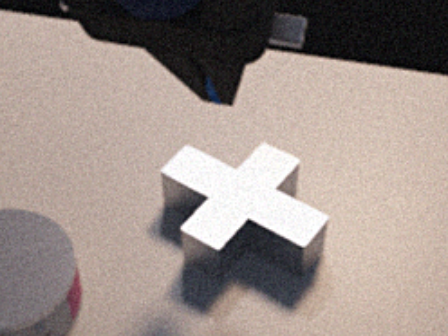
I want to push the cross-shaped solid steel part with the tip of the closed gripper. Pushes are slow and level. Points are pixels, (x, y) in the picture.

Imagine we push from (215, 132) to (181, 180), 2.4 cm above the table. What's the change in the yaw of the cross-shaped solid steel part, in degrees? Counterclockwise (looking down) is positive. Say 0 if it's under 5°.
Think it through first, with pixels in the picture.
In the picture, it goes mostly down.
The center of mass is at (242, 210). Projected to the push's height, it's at (242, 200).
The push's line passes left of the center of mass.
Pushing down, left of the center of mass, turns it counterclockwise.
Answer: 26
